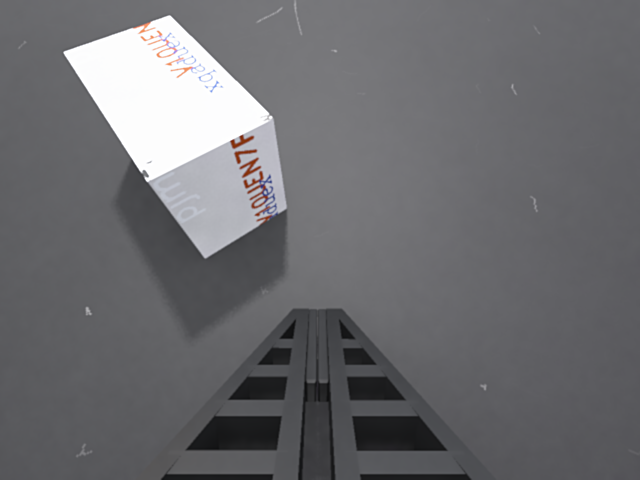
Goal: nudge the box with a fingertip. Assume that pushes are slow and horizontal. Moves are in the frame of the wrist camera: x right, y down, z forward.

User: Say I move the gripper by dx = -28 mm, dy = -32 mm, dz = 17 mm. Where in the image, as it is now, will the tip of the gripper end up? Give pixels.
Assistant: (238, 215)

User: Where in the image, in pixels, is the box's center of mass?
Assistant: (187, 139)

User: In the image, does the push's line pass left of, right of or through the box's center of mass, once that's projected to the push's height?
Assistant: Through it

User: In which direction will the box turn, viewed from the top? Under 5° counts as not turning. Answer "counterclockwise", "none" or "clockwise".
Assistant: none

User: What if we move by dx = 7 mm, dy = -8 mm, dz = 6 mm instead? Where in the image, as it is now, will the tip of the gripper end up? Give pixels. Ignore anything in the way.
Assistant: (339, 286)

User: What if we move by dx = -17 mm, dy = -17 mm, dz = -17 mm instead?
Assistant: (246, 263)

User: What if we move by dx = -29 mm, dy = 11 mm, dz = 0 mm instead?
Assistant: (220, 355)

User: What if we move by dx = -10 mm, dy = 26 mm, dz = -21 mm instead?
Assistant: (275, 450)

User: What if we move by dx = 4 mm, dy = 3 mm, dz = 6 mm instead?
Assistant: (329, 322)
